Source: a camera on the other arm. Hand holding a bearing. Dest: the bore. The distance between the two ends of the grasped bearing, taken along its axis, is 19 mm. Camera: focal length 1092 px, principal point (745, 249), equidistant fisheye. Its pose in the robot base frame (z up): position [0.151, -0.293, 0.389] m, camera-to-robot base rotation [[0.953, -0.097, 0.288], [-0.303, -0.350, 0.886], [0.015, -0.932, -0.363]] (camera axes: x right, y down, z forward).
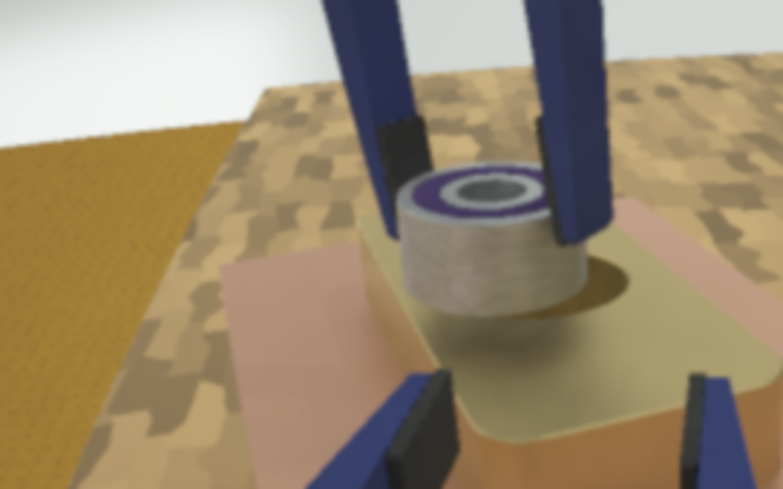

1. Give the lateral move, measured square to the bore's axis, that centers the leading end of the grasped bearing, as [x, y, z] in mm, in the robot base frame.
[10.8, 12.3, 0.0]

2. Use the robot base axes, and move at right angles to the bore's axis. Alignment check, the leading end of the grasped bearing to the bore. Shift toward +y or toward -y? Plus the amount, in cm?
1.23 cm +y

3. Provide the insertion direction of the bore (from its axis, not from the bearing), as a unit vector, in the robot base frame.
[0.00, 0.00, -1.00]

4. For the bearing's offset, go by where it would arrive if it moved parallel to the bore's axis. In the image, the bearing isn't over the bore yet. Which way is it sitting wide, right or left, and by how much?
Left, 9.7 mm

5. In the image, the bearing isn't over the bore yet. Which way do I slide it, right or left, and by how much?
Right, 9.7 mm

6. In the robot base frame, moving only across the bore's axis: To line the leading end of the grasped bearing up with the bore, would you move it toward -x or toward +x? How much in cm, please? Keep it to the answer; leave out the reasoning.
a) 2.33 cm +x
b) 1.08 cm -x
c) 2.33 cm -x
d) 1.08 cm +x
d

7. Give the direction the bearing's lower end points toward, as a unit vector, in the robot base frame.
[-0.02, 0.02, -1.00]

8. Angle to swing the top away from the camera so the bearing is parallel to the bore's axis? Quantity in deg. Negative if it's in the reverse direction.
1

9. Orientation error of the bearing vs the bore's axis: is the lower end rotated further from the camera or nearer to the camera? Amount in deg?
1° further

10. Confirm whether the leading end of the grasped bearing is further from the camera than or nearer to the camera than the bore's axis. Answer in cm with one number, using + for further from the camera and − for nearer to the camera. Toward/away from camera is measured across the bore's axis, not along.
-1.32

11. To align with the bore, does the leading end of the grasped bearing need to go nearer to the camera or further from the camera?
Further

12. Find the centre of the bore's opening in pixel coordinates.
(540, 280)

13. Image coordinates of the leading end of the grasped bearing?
(495, 275)

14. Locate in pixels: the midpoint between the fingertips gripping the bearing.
(496, 235)

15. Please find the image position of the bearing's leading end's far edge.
(495, 241)

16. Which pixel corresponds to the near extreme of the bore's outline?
(544, 317)

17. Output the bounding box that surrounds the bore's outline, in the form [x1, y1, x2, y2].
[452, 248, 628, 317]

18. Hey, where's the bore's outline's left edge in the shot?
(452, 286)

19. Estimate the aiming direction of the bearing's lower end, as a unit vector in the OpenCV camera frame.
[-0.04, 0.93, 0.38]

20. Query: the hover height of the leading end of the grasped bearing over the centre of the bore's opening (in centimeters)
0.74

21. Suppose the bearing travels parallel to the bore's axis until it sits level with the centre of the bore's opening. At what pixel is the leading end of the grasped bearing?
(498, 307)

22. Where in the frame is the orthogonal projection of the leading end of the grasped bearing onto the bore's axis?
(538, 250)

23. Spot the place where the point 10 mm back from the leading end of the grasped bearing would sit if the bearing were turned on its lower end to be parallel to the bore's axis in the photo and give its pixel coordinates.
(492, 231)
